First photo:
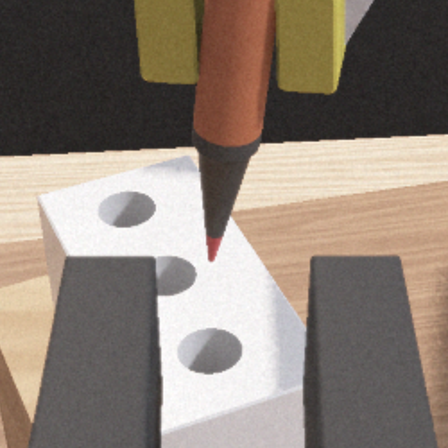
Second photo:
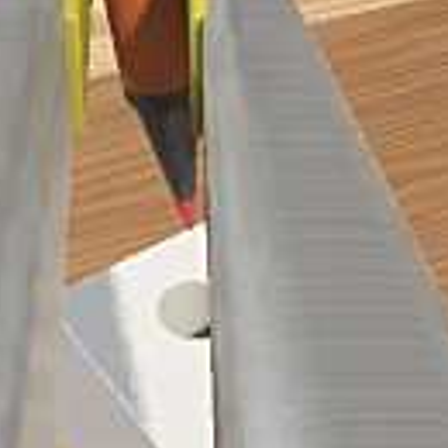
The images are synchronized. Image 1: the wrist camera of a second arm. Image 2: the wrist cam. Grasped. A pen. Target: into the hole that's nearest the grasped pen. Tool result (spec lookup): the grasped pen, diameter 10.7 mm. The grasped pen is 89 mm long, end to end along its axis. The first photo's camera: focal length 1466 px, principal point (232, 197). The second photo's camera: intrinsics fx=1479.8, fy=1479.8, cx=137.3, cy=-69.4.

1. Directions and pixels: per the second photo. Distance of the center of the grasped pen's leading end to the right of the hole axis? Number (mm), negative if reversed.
-1
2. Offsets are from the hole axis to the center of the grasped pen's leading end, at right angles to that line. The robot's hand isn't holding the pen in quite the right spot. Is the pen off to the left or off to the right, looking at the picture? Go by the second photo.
It's off to the left.
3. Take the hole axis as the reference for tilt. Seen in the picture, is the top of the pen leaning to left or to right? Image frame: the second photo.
left
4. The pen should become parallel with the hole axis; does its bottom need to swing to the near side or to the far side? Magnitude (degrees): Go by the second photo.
0°
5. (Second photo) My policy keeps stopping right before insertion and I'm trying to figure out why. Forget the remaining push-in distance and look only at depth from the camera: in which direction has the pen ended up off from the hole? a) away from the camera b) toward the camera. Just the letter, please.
b
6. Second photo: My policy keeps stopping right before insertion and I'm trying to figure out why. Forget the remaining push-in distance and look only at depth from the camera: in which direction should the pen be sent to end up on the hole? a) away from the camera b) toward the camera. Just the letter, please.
a
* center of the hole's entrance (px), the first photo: (209, 350)
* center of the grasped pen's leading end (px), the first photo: (211, 260)
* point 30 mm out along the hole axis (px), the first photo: (201, 215)
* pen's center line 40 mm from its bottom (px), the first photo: (235, 61)
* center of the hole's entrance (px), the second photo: (195, 309)
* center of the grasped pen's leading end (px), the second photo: (191, 227)
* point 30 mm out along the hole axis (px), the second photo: (196, 155)
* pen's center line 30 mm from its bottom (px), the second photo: (158, 57)
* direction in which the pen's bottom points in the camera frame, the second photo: [0.16, 0.83, 0.54]
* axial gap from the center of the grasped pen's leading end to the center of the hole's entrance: 19 mm
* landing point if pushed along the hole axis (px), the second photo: (191, 321)
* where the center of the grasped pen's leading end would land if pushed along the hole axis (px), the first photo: (216, 342)
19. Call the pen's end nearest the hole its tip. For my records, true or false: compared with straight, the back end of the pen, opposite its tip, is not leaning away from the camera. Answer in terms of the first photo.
True
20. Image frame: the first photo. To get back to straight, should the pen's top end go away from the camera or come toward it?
Away
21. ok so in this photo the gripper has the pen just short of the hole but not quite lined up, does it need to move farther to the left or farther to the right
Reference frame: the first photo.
farther to the left
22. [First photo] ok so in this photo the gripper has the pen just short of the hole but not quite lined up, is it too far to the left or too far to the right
too far to the right
